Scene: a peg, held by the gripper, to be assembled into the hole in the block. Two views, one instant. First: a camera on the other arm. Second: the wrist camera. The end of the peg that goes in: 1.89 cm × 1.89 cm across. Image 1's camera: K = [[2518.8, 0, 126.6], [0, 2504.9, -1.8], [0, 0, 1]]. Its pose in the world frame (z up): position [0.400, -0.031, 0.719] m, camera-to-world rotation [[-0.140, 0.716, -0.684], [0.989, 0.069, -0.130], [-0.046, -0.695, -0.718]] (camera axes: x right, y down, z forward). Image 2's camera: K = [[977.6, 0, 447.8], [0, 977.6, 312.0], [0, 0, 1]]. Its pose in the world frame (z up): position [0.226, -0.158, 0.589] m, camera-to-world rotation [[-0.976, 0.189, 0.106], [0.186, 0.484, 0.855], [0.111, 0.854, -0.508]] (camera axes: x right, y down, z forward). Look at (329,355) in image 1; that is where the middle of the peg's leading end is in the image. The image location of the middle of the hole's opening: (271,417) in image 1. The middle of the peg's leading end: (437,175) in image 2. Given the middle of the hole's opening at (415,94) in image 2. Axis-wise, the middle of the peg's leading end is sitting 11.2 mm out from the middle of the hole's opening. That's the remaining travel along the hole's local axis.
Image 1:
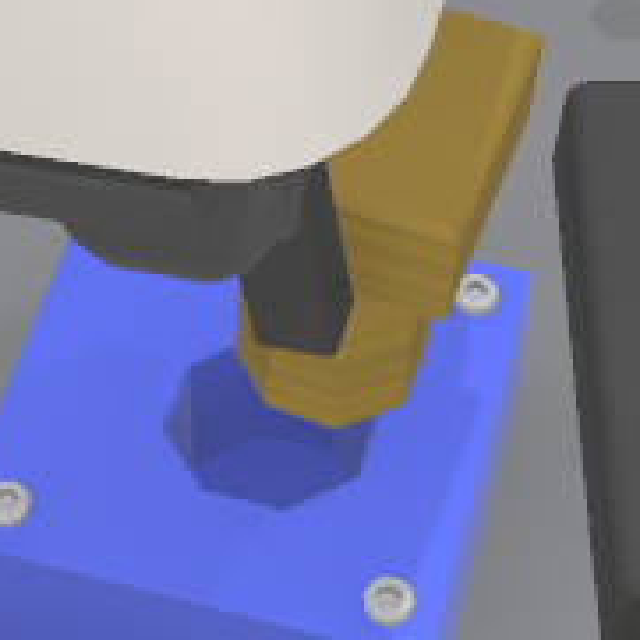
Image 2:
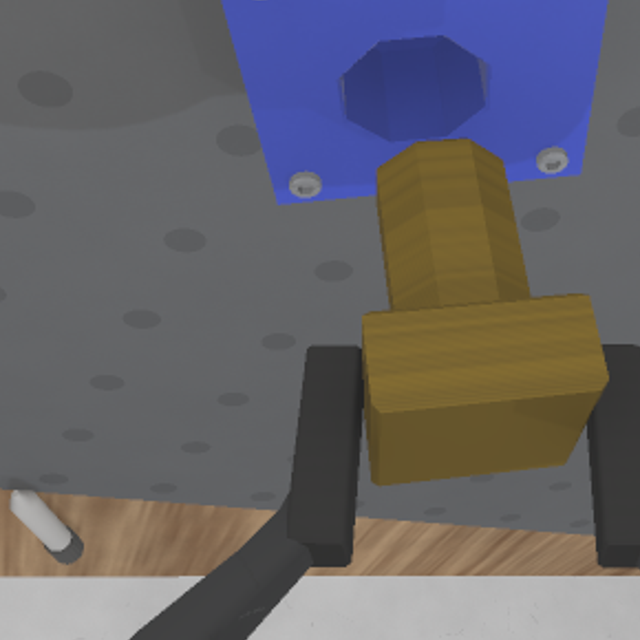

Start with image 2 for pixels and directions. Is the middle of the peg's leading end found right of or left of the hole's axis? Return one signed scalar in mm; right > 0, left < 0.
+1.8
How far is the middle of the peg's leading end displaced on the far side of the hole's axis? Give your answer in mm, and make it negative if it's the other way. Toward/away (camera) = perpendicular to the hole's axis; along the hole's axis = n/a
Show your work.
Image 2: tip at (437,175), hole at (415,94)
Image 1: tip at (329,355), hole at (271,417)
Let g be the gap along the axis, d the offset away from image 2's camera, and s the offset to the right in image 2
s ≈ 1.8 mm
In image 2 it looks 12.3 mm out along the axis: 0.73 g + 0.68 d - 0.01 s = 12.3
In image 1 it looks 6.3 mm across the axis (right is positive): 0.97 d + 0.23 s = 6.3
Solving: g = 11.2 mm, d = 6.1 mm
Answer: +6.1
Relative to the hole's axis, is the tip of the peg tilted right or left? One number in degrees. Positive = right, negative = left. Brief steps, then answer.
Tip at (437,175)
30 mm back along its center line: (466,353)
If it were straight, that would be at (461,349)
The difference has a component of 5.3 px right
At about 7.35 px/mm, that's 5.3 / 7.35 = 0.7 mm
Its rear end leans asin(0.7 / 30) = 1° that way, so its tip points left
Answer: -1
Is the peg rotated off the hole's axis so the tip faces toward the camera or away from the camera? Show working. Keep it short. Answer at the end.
If it were straight, the peg would be seen about 52° from end-on
It's seen about 54° from end-on
Its rear end leans 54 - 52 = 2° away from the camera, so its tip points toward the camera
Answer: toward
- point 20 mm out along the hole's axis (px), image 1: (270,308)
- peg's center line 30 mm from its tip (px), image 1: (349,174)
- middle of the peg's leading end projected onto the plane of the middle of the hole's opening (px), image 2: (430,120)
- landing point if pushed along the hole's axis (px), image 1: (328,414)
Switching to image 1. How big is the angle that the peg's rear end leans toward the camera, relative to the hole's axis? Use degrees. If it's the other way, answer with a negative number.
-1
